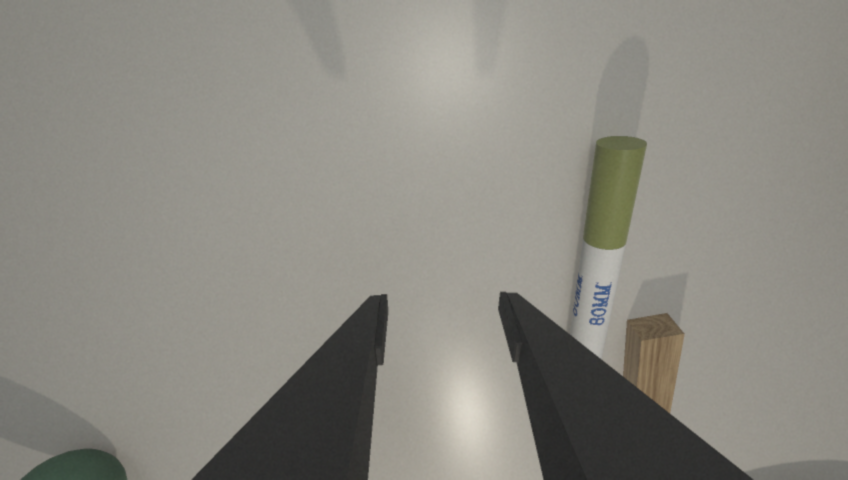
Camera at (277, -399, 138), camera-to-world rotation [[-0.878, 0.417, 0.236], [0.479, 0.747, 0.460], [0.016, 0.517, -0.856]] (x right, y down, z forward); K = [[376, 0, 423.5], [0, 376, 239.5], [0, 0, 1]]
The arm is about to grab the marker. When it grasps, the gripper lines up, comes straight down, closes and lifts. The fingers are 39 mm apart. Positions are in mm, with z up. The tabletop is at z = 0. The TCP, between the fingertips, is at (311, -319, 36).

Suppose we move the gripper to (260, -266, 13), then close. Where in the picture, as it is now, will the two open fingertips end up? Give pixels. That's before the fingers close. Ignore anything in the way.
(553, 303) and (642, 301)

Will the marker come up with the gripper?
No.
